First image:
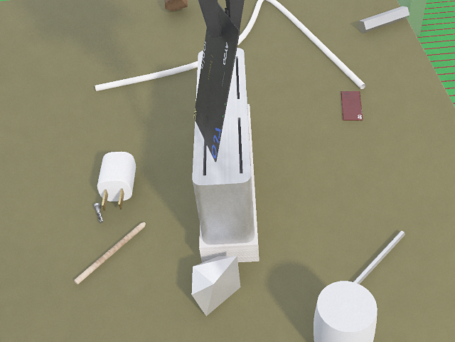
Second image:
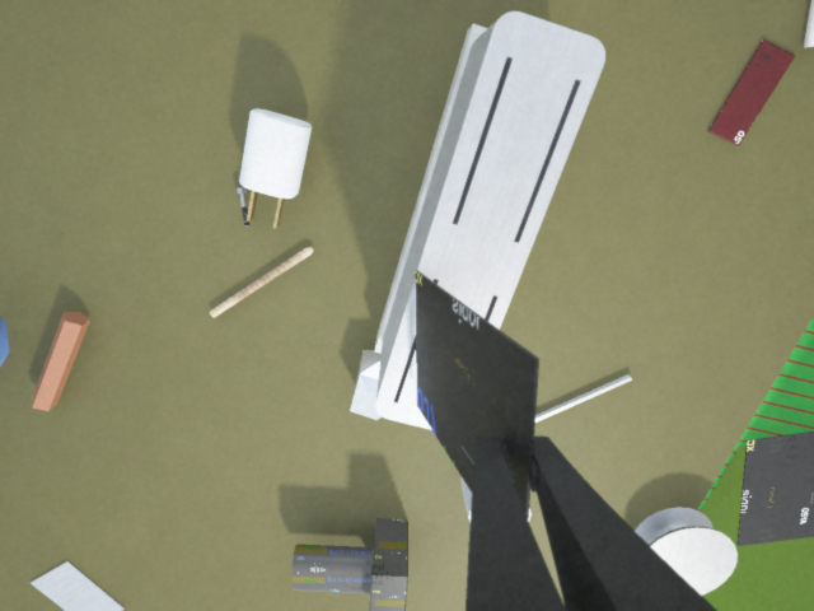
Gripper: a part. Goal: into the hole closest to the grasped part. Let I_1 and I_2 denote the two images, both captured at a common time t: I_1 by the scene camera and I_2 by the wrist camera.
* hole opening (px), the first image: (205, 146)
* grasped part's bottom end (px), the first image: (204, 138)
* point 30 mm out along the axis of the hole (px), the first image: (200, 110)
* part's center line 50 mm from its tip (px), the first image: (215, 69)
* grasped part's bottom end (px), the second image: (417, 340)
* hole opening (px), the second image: (415, 344)
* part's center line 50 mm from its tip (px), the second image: (467, 399)
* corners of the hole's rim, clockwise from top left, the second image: (433, 279), (438, 281), (398, 402), (393, 401)
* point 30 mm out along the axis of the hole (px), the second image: (416, 384)
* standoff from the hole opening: 3.6 mm
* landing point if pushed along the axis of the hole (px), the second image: (416, 336)
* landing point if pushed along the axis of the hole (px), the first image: (204, 142)
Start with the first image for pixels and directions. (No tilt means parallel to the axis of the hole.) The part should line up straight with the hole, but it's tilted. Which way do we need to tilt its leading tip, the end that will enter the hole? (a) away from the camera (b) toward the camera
a
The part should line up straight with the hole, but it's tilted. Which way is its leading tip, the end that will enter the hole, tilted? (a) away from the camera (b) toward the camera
b
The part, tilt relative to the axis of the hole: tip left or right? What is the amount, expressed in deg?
left, 14.6°
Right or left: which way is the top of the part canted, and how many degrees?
Right, 14.6 degrees
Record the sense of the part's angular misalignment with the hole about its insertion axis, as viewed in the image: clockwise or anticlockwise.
anticlockwise
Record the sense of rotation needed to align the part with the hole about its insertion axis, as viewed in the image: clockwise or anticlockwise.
clockwise
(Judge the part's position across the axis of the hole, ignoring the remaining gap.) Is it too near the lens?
No
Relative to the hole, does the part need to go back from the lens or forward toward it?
Forward toward the lens, 3.4 mm.
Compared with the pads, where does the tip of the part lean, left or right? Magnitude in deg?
left, 15.8°
